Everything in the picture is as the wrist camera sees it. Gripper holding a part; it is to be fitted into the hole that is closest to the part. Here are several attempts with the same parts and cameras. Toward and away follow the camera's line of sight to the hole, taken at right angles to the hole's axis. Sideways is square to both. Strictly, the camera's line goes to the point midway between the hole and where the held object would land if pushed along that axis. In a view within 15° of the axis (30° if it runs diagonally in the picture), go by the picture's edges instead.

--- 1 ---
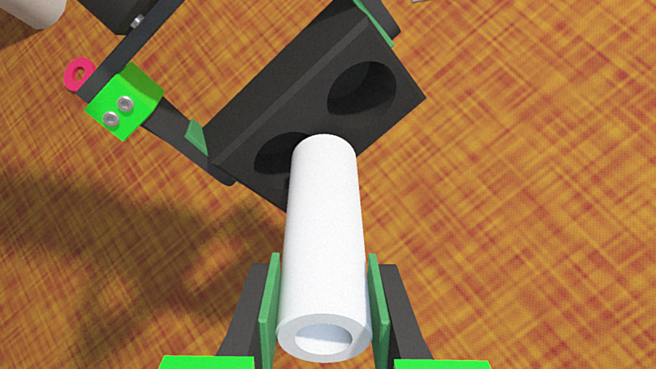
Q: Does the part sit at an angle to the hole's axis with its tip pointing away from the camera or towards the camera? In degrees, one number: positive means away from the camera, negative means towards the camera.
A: 8
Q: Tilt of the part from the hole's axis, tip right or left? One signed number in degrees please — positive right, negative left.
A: 18
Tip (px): [323, 161]
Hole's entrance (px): [288, 162]
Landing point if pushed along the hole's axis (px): [320, 155]
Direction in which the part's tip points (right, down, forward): [0.03, -0.65, 0.76]

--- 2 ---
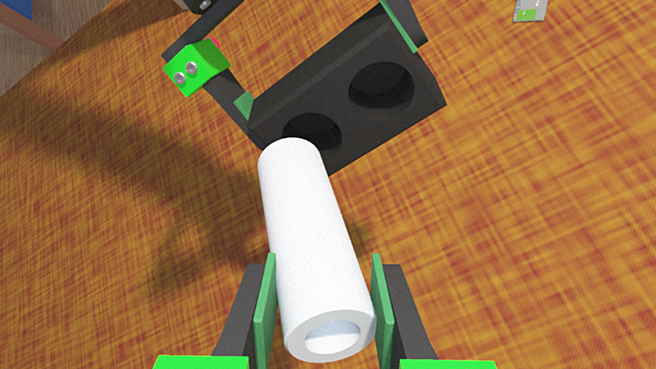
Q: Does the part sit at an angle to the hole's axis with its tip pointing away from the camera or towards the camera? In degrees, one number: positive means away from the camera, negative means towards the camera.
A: 2
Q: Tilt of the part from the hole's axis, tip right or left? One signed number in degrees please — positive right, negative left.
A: -12
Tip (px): [289, 165]
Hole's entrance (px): [311, 139]
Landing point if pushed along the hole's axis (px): [293, 123]
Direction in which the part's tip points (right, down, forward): [-0.17, -0.62, 0.76]

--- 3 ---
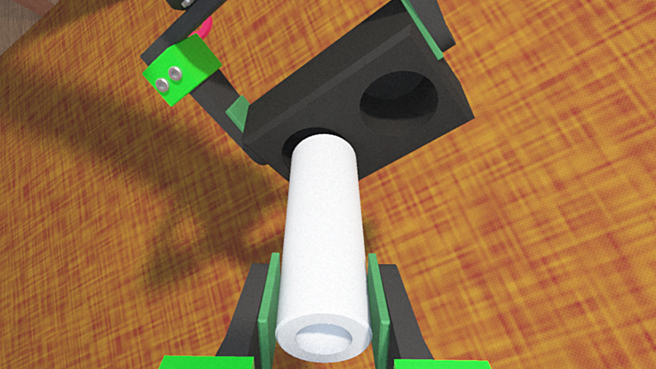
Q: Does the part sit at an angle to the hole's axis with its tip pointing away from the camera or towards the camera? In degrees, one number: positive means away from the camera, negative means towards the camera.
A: 5
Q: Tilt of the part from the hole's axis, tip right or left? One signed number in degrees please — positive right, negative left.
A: 0
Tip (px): [323, 161]
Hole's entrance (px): [316, 155]
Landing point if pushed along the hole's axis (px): [323, 155]
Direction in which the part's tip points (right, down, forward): [0.03, -0.65, 0.76]

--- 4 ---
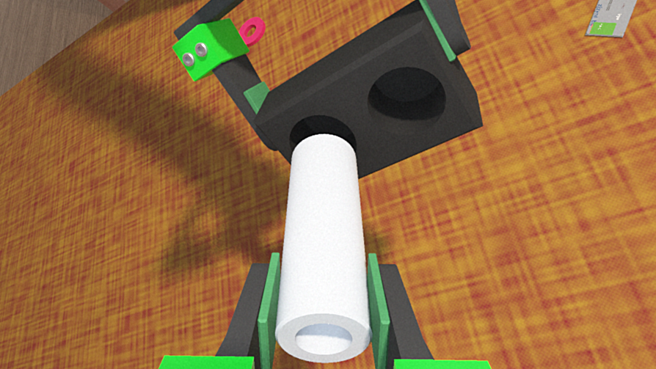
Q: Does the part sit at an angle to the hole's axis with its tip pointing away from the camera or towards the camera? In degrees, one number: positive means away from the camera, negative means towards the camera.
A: 3
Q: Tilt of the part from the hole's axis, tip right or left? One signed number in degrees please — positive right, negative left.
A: -9
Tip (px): [323, 161]
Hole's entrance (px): [322, 144]
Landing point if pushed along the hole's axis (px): [327, 147]
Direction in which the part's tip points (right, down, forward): [0.03, -0.65, 0.76]

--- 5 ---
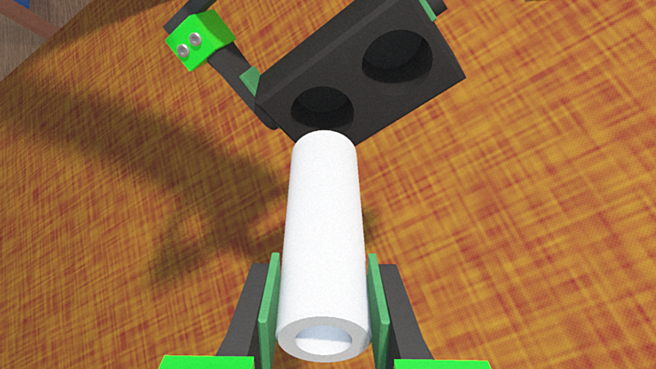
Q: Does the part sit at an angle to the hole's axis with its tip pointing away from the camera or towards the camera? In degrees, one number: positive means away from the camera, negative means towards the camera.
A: -1
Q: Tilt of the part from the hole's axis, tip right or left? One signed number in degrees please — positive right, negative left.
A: 0
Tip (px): [323, 157]
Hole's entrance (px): [322, 115]
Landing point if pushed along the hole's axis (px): [323, 118]
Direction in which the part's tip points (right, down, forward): [0.03, -0.67, 0.74]

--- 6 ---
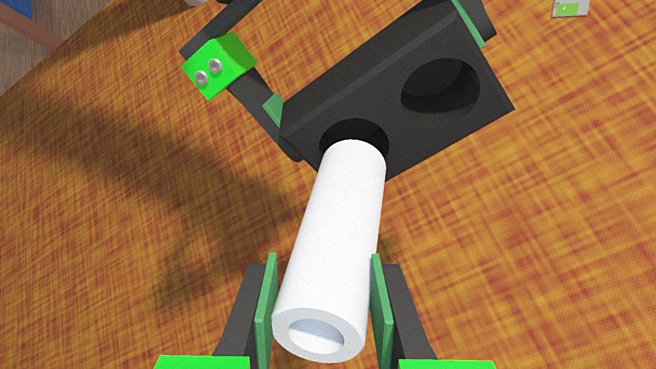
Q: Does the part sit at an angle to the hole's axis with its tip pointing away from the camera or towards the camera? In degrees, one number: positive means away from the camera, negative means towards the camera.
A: 3
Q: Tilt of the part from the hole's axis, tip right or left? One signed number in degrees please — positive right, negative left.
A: 10
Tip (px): [353, 167]
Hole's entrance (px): [353, 148]
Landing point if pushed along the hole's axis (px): [352, 159]
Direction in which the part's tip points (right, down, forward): [0.21, -0.61, 0.77]

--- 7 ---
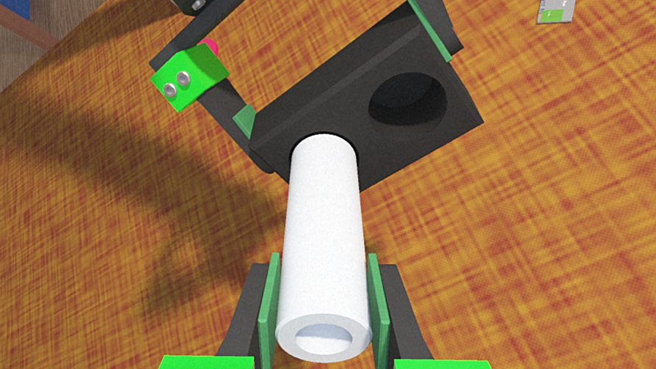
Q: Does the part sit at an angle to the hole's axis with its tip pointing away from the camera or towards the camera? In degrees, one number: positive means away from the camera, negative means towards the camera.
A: 0
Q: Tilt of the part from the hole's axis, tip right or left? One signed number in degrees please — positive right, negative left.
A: 0
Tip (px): [323, 161]
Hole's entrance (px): [323, 161]
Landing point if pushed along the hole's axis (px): [323, 161]
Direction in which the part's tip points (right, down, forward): [0.03, -0.65, 0.76]

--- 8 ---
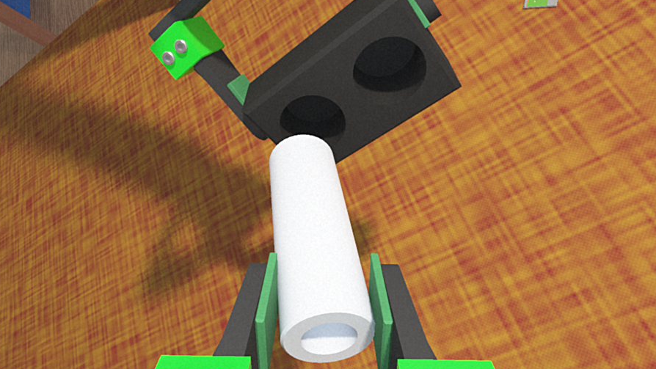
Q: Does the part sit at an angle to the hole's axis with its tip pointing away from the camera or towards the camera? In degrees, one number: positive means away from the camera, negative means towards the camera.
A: 0
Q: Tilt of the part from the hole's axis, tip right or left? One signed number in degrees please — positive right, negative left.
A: -8
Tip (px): [301, 162]
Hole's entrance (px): [312, 125]
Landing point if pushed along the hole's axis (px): [303, 134]
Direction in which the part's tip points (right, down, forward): [-0.10, -0.64, 0.76]
